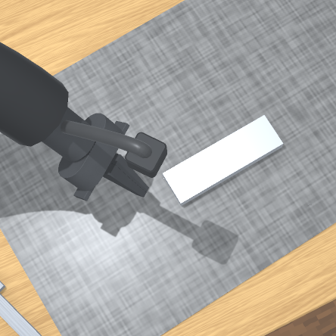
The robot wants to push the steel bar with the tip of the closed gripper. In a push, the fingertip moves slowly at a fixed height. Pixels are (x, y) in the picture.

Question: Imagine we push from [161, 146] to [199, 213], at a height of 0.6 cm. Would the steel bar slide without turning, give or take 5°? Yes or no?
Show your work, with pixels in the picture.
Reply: In the picture, it goes mostly down.
The center of mass is at [223, 160].
The push's line passes left of the center of mass.
Pushing down, left of the center of mass, turns it counterclockwise.
Answer: No
